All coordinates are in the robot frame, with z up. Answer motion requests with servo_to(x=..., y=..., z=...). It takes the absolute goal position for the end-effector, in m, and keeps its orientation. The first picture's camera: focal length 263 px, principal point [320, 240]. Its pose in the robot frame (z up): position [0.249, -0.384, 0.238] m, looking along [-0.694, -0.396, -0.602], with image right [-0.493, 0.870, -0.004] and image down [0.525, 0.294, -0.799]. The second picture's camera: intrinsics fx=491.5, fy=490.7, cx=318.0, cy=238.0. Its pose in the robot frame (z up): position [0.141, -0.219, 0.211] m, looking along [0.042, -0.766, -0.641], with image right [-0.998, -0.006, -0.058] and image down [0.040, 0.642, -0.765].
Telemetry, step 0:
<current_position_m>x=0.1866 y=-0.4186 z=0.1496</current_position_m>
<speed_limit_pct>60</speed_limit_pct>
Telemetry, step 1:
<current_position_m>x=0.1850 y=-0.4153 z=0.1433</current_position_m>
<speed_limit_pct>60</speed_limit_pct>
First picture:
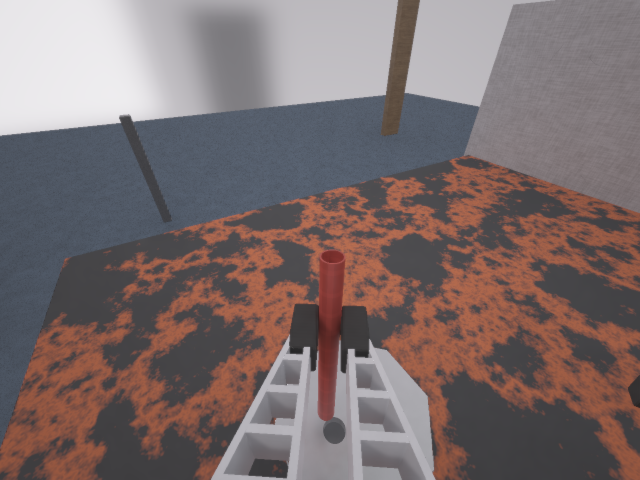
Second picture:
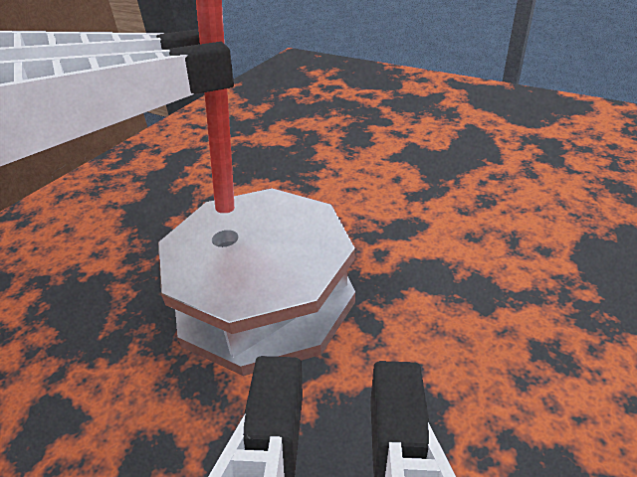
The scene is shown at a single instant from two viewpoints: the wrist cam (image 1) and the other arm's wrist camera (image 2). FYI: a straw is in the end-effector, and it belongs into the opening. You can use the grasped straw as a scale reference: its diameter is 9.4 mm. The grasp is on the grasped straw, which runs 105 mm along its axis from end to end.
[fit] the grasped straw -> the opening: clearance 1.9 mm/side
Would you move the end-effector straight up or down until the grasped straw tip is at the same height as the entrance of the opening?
servo_to(x=0.1850, y=-0.4153, z=0.1295)

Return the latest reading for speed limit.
60%
